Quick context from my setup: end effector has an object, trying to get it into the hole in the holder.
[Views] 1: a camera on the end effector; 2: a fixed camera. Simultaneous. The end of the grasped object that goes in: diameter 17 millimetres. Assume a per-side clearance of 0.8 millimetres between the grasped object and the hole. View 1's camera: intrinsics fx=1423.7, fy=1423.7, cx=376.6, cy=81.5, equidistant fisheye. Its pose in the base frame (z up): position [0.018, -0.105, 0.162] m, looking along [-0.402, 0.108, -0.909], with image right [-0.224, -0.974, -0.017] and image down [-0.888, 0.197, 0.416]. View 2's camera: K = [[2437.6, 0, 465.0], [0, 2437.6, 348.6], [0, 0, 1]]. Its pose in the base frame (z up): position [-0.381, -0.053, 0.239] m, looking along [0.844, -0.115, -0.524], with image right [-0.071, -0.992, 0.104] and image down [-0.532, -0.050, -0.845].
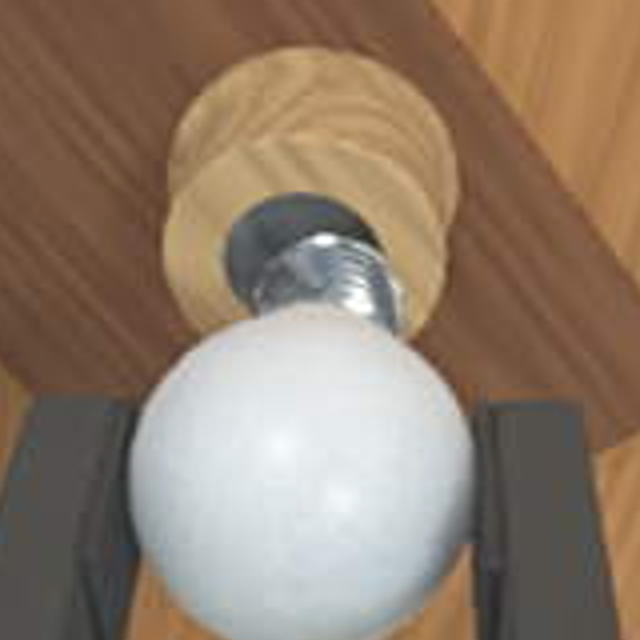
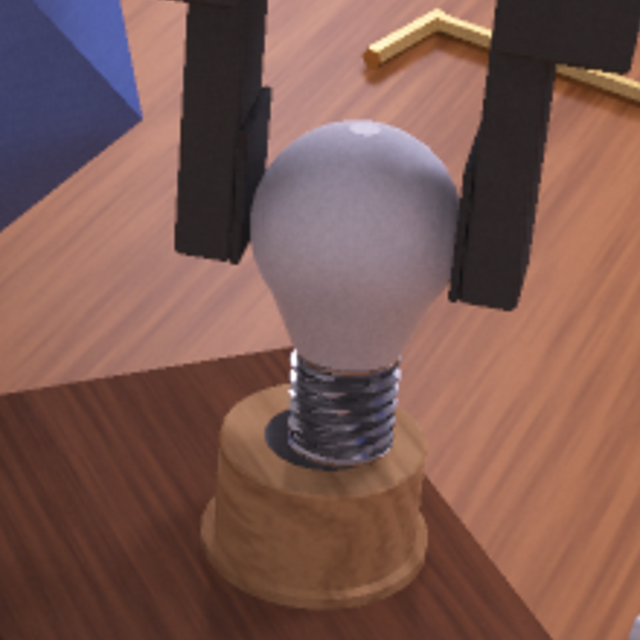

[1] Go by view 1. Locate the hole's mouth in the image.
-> (303, 263)

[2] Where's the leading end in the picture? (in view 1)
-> (330, 298)

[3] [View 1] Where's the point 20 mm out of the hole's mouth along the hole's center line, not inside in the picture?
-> (291, 366)

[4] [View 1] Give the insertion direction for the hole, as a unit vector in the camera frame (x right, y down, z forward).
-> [0.02, -0.42, 0.91]

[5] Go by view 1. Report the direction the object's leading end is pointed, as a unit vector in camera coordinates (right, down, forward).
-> [0.04, -0.33, 0.94]

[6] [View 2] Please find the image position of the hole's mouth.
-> (323, 436)

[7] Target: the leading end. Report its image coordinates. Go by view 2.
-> (339, 442)

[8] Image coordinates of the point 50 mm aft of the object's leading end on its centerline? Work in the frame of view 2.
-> (363, 144)

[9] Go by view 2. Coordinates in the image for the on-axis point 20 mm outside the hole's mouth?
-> (333, 328)

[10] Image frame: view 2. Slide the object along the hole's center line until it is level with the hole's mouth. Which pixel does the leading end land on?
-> (338, 452)

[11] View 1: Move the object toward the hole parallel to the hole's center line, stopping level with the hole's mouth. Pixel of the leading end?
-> (331, 289)

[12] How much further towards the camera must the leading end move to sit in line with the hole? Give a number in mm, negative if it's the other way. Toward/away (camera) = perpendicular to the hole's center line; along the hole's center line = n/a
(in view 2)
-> -4

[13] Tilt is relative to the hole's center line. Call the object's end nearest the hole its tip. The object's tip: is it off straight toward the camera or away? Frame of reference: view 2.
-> Toward, by 5°.
